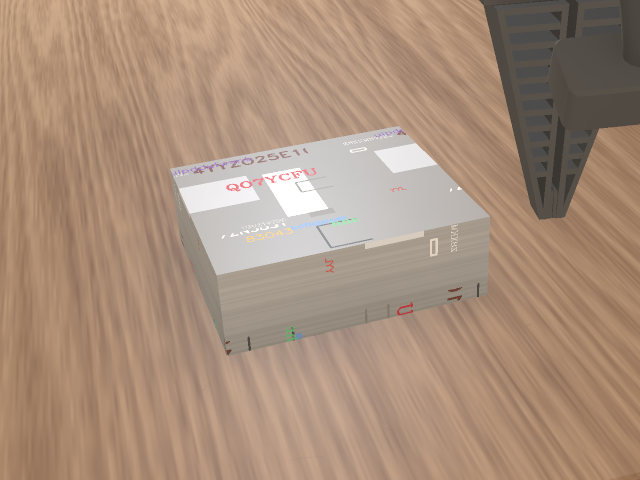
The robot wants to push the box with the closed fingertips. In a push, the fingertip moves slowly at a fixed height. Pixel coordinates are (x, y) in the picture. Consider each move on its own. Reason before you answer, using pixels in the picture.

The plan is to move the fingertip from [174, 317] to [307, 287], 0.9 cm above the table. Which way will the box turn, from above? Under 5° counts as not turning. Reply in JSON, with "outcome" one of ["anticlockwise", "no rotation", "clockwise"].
Center of mass: [321, 229]
Looking along the push, its line passes 3.3 cm right of the center of mass.
Pushing on the right turns it counterclockwise.
Answer: {"outcome": "anticlockwise"}

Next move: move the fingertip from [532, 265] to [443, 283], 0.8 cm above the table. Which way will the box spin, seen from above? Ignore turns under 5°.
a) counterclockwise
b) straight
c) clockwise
Center of mass: [321, 229]
Looking along the push, its line passes 5.6 cm left of the center of mass.
Pushing on the left turns it clockwise.
Answer: c

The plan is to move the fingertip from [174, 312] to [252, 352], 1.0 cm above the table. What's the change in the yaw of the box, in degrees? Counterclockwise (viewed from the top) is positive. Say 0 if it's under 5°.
Center of mass: [321, 229]
Looking along the push, its line passes 10.0 cm right of the center of mass.
Pushing on the right turns it counterclockwise.
Answer: 16

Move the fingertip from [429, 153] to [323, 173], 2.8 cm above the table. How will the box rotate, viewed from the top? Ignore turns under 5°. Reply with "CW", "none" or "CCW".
Center of mass: [321, 229]
Looking along the push, its line passes 6.8 cm right of the center of mass.
Pushing on the right turns it counterclockwise.
Answer: CCW

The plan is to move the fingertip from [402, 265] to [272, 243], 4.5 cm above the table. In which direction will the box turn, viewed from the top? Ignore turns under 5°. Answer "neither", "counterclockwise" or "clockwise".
Center of mass: [321, 229]
Looking along the push, its line passes 5.3 cm left of the center of mass.
Pushing on the left turns it clockwise.
Answer: clockwise

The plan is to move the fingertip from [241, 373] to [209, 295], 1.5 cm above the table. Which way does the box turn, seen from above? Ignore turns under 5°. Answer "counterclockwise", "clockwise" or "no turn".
Center of mass: [321, 229]
Looking along the push, its line passes 7.7 cm left of the center of mass.
Pushing on the left turns it clockwise.
Answer: clockwise

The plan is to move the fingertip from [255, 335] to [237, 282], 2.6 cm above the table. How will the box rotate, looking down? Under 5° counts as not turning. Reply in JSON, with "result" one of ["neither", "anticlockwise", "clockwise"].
Center of mass: [321, 229]
Looking along the push, its line passes 5.9 cm left of the center of mass.
Pushing on the left turns it clockwise.
Answer: {"result": "clockwise"}

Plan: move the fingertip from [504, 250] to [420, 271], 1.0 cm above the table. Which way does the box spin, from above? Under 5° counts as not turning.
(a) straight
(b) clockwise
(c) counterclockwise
Center of mass: [321, 229]
Looking along the push, its line passes 4.5 cm left of the center of mass.
Pushing on the left turns it clockwise.
Answer: b
